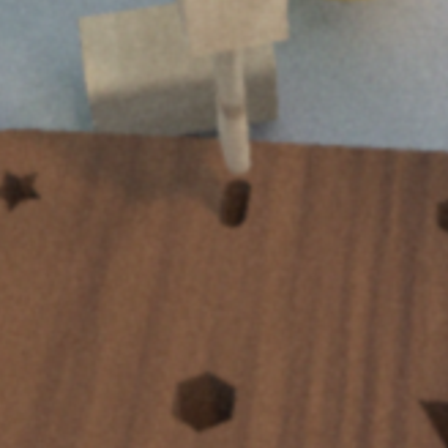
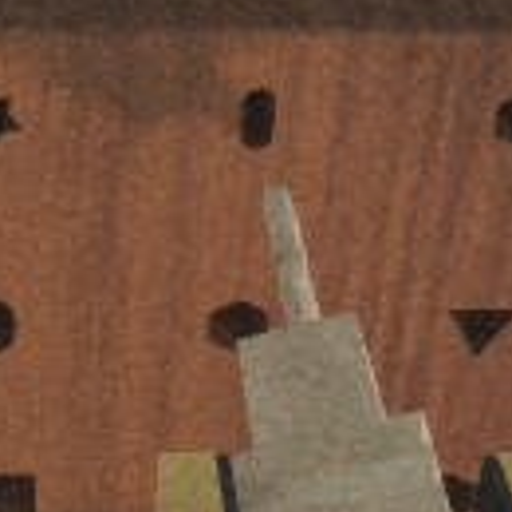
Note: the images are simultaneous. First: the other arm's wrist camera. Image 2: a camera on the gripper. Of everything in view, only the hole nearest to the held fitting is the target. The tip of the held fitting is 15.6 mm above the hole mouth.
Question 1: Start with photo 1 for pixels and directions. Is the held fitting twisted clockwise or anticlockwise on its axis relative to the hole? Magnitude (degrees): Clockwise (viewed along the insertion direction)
anticlockwise, 19.0 degrees

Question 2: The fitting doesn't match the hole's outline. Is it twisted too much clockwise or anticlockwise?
anticlockwise

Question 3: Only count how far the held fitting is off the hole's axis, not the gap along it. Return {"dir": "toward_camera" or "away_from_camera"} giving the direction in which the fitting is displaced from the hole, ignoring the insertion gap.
{"dir": "toward_camera"}

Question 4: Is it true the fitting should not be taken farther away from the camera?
No

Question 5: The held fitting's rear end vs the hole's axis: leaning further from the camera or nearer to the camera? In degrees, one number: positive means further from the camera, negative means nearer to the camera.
0.0

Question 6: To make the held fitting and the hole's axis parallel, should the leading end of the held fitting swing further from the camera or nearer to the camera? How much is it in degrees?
0.0 degrees

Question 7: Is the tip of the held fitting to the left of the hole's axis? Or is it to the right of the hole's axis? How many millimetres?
right, 0.6 mm

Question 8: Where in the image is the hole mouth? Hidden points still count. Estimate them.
[235, 202]

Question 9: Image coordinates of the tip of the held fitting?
[234, 152]

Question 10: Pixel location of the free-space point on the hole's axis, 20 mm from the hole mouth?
[227, 118]

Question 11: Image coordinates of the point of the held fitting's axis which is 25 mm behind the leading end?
[224, 32]

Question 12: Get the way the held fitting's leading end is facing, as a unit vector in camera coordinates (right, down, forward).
[0.08, 0.58, 0.81]

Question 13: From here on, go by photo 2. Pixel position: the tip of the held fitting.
[280, 209]

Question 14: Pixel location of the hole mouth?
[258, 119]

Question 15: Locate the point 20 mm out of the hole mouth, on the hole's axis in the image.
[277, 213]

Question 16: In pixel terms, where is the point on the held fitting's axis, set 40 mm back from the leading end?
[330, 449]

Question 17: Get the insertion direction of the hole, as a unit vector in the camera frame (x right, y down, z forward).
[0.00, -0.55, 0.83]

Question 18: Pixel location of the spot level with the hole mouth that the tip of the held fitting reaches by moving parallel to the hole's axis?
[265, 137]

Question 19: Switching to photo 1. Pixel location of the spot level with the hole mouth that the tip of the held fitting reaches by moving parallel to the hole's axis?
[240, 217]
